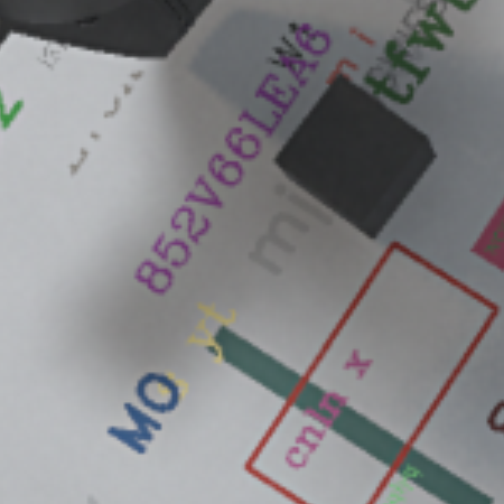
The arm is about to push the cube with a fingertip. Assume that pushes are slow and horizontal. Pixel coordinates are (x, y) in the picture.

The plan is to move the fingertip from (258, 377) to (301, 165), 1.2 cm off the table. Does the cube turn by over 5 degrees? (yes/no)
yes
